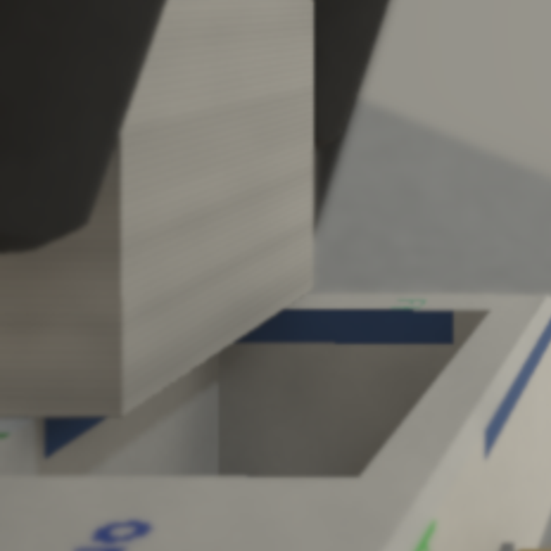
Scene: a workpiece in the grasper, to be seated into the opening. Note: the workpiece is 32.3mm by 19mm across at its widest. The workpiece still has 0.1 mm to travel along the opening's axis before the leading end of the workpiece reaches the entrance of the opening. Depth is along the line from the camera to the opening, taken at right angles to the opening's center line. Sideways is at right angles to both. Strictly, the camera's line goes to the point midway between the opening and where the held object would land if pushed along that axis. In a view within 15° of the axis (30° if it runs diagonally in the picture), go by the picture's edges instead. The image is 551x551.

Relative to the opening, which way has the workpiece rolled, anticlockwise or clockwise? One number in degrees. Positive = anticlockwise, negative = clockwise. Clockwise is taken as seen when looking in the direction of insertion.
-1
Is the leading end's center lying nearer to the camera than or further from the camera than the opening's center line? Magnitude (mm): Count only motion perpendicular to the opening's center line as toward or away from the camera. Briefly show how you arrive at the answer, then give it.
Leading end at (102, 341), opening at (274, 375)
Gap along the axis ≈ 0.1 mm
Pushed straight in, it lands at (102, 343)
Its miss has a component of 49.4 px further from the camera
Scale that way ≈ 3.88 px/mm
Offset = 49.4 / 3.88 = 12.7 mm
Final answer: 12.7 mm further
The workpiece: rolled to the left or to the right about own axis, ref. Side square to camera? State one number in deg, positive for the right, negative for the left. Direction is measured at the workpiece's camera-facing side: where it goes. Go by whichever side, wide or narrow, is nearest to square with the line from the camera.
-27
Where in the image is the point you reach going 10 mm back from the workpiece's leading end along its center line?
(101, 202)
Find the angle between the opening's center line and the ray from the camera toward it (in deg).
74
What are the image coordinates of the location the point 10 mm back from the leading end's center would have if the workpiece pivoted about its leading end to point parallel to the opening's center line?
(101, 202)
